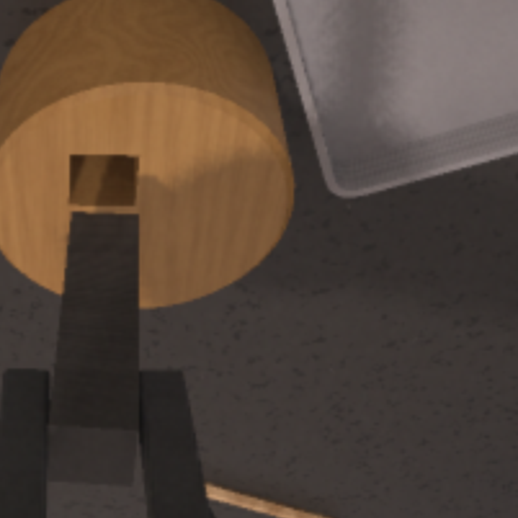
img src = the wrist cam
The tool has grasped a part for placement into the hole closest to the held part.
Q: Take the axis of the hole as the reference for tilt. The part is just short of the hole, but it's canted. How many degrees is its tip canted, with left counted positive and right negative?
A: -2°
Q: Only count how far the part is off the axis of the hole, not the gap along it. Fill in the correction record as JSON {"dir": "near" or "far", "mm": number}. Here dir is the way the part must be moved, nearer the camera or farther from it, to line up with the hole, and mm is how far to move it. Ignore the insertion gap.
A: {"dir": "far", "mm": 4.9}
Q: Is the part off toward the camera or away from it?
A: toward
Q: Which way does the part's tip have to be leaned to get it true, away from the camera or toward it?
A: Toward
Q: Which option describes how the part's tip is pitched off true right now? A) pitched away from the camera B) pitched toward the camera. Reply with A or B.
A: A
